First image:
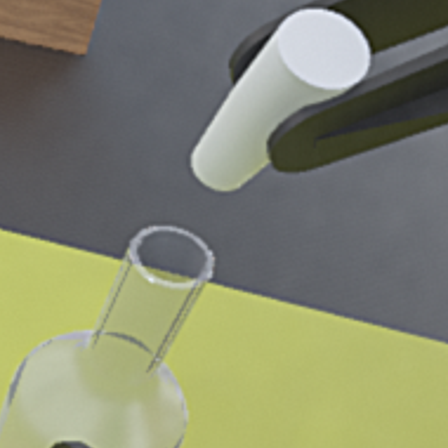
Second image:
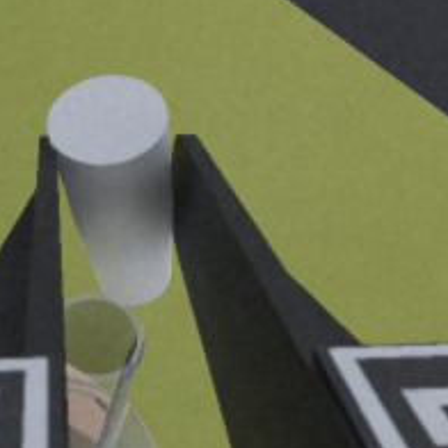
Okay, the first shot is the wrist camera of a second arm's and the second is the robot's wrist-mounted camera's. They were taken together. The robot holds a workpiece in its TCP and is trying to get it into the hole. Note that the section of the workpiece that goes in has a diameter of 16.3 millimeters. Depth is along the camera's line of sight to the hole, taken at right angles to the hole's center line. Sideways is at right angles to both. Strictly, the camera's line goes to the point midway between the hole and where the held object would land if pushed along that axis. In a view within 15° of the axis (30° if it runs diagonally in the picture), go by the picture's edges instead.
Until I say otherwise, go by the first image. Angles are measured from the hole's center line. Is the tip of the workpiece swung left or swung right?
It's swung left.
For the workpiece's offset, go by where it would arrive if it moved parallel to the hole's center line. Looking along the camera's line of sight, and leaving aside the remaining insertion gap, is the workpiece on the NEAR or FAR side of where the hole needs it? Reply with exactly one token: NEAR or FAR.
FAR
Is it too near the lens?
No
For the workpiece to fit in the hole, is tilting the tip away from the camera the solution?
No
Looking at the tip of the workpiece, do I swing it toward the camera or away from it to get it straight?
Toward
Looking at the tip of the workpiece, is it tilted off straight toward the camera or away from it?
Away
